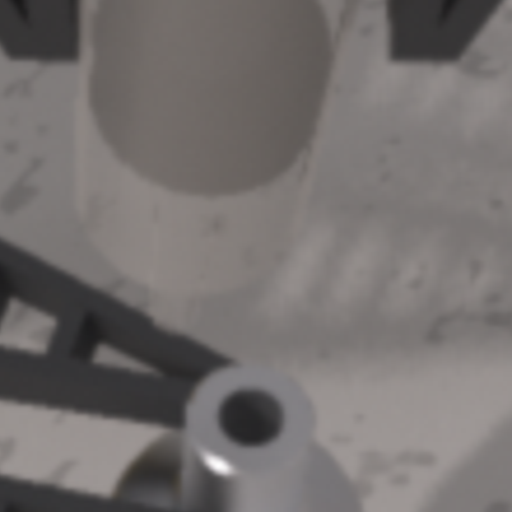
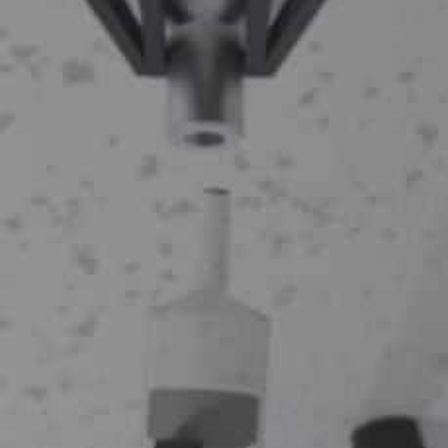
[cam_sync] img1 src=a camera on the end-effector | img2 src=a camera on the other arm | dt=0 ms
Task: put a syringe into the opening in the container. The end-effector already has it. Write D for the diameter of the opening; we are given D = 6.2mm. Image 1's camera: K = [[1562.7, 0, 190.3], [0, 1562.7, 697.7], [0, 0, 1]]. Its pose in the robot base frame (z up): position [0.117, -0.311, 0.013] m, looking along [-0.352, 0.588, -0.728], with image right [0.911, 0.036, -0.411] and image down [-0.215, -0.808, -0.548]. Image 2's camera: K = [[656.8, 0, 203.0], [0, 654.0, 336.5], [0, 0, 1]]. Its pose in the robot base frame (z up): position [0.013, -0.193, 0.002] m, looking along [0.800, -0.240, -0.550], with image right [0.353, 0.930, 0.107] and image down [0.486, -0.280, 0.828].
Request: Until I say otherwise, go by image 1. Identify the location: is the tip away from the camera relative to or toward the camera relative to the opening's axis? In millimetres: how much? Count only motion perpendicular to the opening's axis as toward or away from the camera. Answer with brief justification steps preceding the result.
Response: Image 1: tip at [173, 311], opening at [251, 417]
Image 2: tip at [216, 191], opening at [205, 139]
Let g be the gap along the axis, d the offset away from image 1's camera, and s the offset to the right in image 1
s ≈ -7.5 mm
In image 1 it looks 7.9 mm out along the axis: 0.52 g + 0.85 d + 0.04 s = 7.9
In image 2 it looks 6.9 mm out along the axis: 0.94 g - 0.08 d + 0.34 s = 6.9
Solving: g = 10.3 mm, d = 3.3 mm
=> away, 3.3 mm
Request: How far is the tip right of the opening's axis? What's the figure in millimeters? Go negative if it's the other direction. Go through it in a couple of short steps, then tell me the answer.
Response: Tip at [173, 311], opening at [251, 417]
Gap along the axis ≈ 10.3 mm
Pushed straight in, it lands at [170, 378]
Its miss has a component of 83.0 px left
Scale that way ≈ 11.08 px/mm
Offset = 83.0 / 11.08 = 7.5 mm
=> -7.5
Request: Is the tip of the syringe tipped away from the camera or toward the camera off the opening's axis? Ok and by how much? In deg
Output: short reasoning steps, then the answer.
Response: If it were straight, the syringe would be seen about 35° from end-on
It's seen about 30° from end-on
Its back end leans 35 - 30 = 5° toward the camera, so its tip points away from the camera
=> away, 5°
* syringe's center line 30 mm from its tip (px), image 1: [206, 79]
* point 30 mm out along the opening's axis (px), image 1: [279, 199]
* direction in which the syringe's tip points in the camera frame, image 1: [-0.08, 0.28, 0.96]
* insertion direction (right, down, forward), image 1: [-0.03, 0.36, 0.93]
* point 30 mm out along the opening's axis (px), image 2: [206, 337]
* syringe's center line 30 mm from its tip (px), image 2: [203, 408]
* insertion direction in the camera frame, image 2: [0.00, -1.00, 0.06]
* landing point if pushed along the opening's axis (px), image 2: [216, 118]
